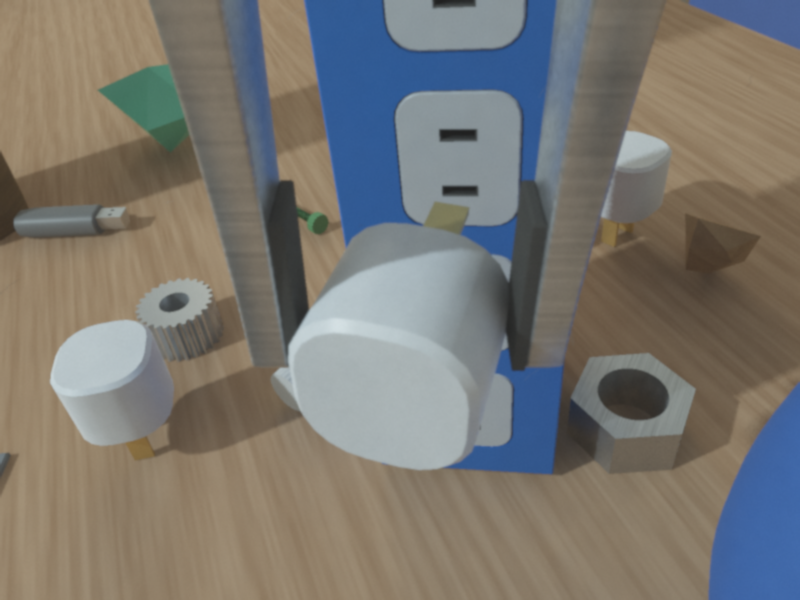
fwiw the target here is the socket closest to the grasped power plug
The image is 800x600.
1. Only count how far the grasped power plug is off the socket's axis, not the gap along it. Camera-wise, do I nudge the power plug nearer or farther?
nearer
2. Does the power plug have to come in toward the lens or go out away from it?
in
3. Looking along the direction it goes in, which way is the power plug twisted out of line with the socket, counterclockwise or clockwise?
It's twisted 4° clockwise out of line.
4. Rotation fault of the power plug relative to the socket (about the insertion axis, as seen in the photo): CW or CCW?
CW
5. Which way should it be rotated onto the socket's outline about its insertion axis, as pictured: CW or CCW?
CCW
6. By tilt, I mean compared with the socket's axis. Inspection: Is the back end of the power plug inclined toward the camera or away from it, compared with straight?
The back end is inclined 2° away from the camera.
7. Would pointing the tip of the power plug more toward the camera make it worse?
Yes
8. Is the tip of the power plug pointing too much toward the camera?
Yes
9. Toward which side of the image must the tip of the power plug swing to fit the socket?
Left
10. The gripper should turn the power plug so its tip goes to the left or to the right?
So the tip goes to the left.
